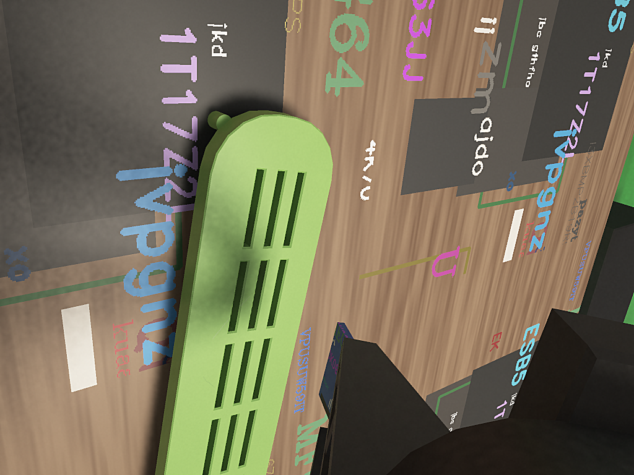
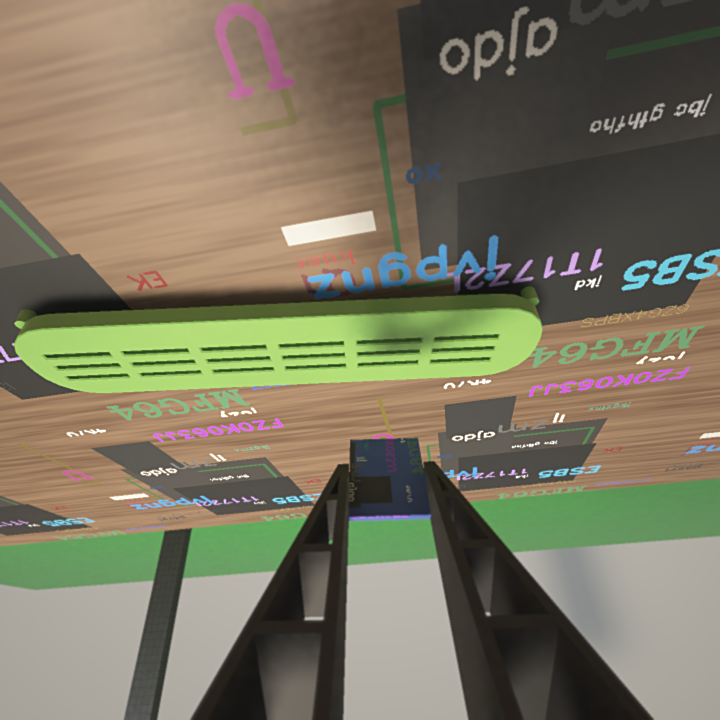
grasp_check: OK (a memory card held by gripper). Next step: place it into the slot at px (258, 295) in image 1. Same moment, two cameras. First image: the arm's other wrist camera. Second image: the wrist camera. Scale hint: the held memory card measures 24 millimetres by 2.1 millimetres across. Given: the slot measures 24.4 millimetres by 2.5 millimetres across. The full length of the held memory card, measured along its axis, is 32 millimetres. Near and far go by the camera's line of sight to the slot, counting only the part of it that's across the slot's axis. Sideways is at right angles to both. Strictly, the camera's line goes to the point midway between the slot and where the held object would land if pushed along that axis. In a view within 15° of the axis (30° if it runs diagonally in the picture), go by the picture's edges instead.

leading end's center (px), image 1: (331, 359)
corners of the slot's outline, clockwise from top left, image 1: (261, 261), (268, 261), (255, 328), (248, 329)
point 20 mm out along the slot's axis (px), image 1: (291, 325)
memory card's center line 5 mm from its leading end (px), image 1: (335, 369)
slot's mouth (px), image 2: (388, 353)
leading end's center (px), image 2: (383, 440)
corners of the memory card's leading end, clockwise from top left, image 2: (349, 439), (417, 437), (417, 441), (350, 443)
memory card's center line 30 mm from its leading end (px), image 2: (389, 512)
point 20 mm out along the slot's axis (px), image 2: (393, 397)
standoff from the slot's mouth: 34 mm
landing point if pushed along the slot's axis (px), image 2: (377, 361)
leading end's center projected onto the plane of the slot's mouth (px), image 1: (270, 306)

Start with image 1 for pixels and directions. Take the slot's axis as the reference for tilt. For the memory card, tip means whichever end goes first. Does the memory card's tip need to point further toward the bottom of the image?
Yes

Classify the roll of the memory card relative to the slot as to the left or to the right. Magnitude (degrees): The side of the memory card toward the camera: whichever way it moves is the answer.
0 degrees

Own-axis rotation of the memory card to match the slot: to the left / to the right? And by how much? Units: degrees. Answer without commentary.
0 degrees

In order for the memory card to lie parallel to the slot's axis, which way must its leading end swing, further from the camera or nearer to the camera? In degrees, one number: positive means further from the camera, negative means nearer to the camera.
-17

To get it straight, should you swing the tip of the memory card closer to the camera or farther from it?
closer

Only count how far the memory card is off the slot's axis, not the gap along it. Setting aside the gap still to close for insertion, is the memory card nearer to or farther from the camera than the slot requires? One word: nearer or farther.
farther

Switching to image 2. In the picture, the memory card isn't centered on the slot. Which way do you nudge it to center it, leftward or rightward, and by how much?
Rightward, 5 mm

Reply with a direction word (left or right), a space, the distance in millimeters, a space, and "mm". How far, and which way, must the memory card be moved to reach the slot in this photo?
right 5 mm
